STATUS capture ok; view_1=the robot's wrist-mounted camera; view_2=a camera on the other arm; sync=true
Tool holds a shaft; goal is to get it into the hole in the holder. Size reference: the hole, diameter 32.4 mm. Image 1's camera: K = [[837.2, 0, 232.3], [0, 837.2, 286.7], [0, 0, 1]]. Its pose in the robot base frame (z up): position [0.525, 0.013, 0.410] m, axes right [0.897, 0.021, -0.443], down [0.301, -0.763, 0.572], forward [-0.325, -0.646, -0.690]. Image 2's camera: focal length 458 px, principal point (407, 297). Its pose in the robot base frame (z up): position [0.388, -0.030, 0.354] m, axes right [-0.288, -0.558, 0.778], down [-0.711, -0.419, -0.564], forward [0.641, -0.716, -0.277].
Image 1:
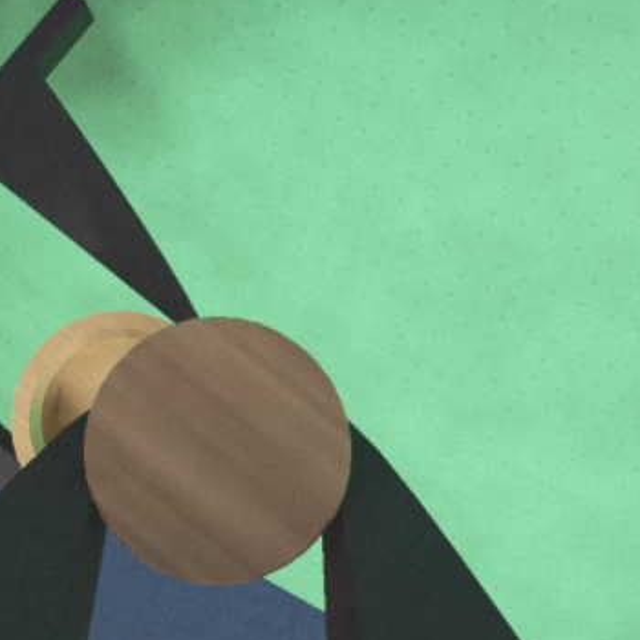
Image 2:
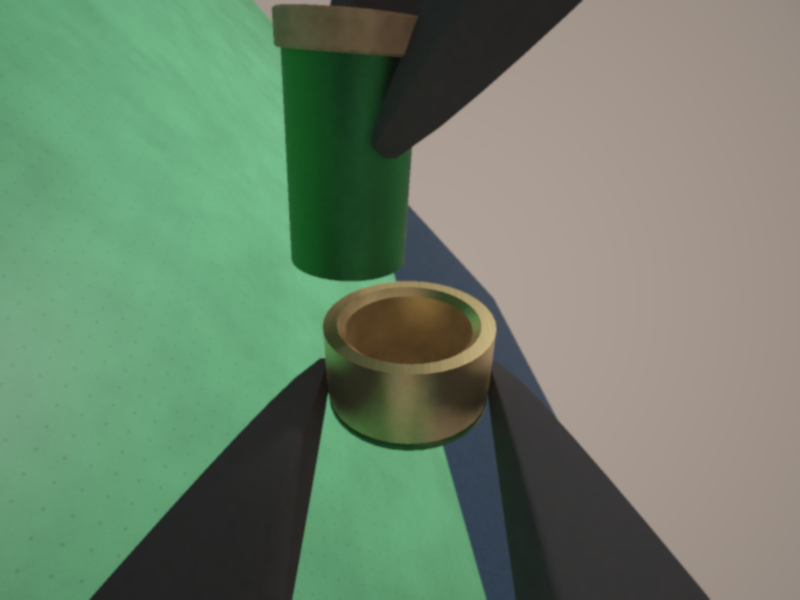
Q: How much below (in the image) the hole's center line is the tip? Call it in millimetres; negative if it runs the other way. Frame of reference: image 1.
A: -4

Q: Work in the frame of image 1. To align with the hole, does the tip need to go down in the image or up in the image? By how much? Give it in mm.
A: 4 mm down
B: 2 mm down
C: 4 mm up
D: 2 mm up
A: A

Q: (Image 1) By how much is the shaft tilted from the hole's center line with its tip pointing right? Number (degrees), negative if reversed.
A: 1

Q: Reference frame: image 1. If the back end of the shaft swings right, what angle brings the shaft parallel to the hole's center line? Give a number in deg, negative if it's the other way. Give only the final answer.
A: 1

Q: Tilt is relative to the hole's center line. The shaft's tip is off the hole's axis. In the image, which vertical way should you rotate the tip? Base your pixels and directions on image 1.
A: Down

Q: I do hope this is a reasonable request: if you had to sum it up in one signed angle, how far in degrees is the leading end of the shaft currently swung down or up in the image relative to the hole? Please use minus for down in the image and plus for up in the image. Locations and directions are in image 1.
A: +3°
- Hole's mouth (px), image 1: (119, 418)
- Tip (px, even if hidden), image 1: (225, 399)
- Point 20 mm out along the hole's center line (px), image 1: (105, 427)
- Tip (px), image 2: (348, 257)
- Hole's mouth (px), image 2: (409, 320)
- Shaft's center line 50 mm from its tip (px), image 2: (350, 45)
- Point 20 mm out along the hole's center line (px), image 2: (410, 247)
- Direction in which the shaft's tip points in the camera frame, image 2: [-0.07, 0.88, 0.46]
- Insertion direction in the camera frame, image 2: [-0.01, 0.87, 0.49]
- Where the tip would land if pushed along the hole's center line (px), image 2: (350, 293)
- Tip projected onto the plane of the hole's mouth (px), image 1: (225, 396)

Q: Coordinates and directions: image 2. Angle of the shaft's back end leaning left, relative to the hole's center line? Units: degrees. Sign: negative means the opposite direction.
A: -3

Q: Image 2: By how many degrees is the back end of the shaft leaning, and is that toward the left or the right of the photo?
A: 3°, toward the right.

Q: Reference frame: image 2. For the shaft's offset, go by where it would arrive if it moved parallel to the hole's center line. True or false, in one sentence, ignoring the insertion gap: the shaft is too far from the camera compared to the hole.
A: True, it is too far from the camera.

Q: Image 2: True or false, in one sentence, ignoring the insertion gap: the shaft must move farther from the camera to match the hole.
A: False, it must not move farther from the camera.
